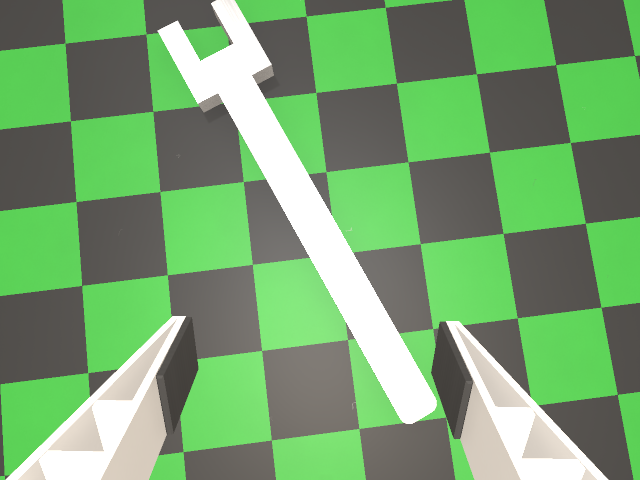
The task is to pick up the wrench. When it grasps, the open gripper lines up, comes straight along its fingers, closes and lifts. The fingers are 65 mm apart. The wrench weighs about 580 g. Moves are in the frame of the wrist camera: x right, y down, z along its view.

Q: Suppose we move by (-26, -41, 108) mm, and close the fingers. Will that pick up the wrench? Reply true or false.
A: false

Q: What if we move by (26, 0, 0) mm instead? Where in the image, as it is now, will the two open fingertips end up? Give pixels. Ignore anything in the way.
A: (290, 343) and (528, 347)

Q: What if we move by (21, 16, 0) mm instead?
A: (273, 400) and (511, 404)

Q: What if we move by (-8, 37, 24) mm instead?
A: (193, 436) and (390, 439)

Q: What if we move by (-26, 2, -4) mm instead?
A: (92, 356) and (341, 361)
